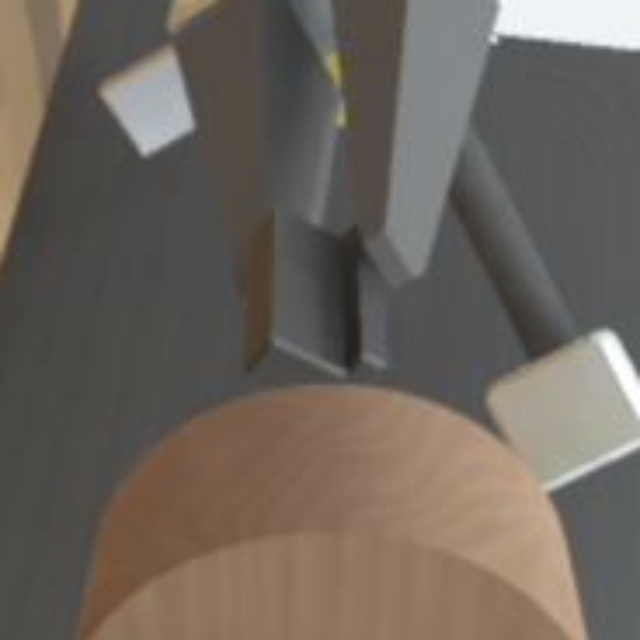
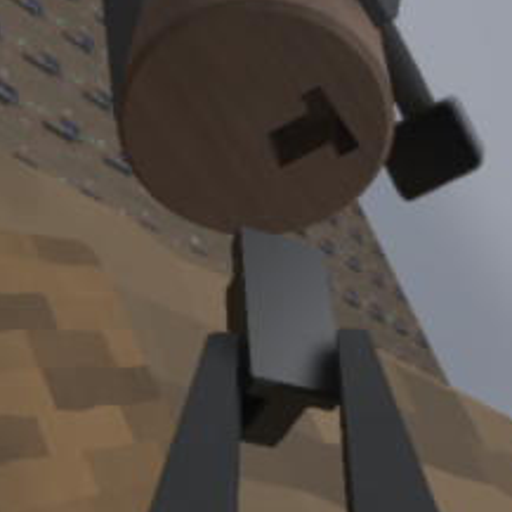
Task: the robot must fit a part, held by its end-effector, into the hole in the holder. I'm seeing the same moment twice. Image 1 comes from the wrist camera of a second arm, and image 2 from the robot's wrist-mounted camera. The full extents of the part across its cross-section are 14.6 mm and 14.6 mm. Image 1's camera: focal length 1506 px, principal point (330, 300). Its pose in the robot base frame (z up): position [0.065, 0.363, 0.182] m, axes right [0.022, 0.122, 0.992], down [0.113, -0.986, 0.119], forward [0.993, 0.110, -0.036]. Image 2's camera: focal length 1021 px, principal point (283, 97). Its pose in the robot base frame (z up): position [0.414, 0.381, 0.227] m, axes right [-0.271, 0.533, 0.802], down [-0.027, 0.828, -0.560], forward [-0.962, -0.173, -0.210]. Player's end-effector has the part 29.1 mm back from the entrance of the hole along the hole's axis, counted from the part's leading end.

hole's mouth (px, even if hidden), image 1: (395, 534)
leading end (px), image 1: (307, 380)
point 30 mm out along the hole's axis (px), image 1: (386, 387)
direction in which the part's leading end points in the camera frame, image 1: [0.01, 0.62, -0.78]
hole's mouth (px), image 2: (304, 135)
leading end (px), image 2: (262, 263)
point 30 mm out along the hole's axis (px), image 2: (309, 235)
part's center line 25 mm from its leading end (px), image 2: (274, 393)
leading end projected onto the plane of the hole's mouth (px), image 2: (263, 164)
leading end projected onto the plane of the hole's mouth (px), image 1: (303, 523)

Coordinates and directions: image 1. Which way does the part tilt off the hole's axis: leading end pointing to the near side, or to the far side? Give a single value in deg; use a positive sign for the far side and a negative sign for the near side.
10

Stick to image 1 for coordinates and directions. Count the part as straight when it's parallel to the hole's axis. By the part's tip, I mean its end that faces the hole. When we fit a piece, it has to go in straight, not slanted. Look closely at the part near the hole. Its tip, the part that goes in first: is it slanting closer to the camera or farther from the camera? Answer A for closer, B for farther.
B

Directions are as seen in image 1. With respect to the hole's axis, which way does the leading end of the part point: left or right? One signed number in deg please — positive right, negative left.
1

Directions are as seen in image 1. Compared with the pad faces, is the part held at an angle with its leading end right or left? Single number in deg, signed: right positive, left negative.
-4

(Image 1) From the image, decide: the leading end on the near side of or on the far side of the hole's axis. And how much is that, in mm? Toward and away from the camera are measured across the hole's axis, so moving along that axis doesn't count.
near side, 1.7 mm

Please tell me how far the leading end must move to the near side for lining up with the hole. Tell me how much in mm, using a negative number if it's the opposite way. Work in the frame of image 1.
-1.7

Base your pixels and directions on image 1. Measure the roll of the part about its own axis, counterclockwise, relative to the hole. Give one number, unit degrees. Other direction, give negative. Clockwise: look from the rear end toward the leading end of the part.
33

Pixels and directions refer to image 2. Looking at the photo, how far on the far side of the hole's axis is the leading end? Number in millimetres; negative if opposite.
6.3

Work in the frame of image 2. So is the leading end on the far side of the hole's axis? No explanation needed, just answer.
yes
